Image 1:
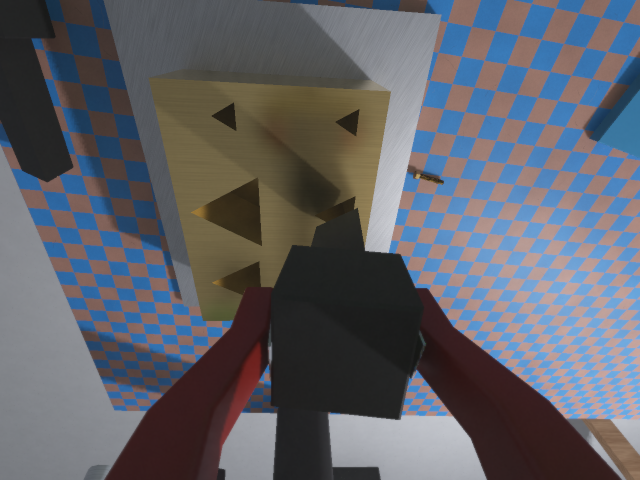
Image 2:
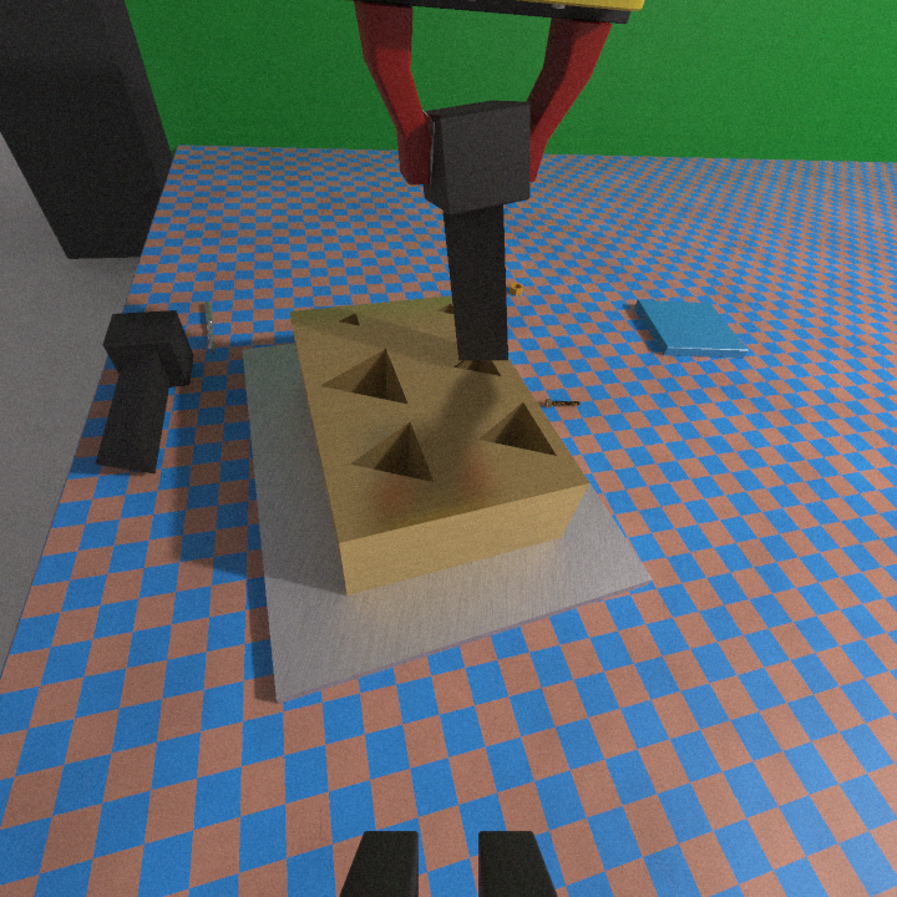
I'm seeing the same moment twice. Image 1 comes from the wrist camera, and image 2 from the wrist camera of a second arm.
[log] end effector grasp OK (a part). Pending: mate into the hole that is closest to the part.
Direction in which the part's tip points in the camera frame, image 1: [0.07, -0.35, 0.93]
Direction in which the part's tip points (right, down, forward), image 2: [0.11, 0.77, 0.63]
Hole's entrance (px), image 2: (479,363)
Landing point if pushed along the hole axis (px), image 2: (482,366)
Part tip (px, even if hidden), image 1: (342,228)
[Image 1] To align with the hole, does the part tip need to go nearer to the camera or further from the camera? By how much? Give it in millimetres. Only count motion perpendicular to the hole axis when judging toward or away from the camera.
3.9 mm nearer
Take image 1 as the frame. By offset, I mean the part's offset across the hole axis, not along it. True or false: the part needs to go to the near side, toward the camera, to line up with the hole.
True
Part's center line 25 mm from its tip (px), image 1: (342,241)
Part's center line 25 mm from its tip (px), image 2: (482,314)
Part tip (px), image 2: (485,354)
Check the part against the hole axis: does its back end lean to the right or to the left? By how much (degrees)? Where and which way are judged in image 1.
4 degrees left
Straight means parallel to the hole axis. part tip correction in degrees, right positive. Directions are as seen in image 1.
-4
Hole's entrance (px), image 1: (340,216)
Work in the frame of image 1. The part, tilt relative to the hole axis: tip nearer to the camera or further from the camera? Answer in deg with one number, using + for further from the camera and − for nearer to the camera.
14
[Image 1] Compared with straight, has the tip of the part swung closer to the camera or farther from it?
farther
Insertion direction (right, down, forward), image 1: [-0.05, -0.55, 0.83]
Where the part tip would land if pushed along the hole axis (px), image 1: (340,221)
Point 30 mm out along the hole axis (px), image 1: (345,241)
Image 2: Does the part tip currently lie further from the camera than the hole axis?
No
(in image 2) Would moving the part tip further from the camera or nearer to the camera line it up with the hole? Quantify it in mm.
3.0 mm further
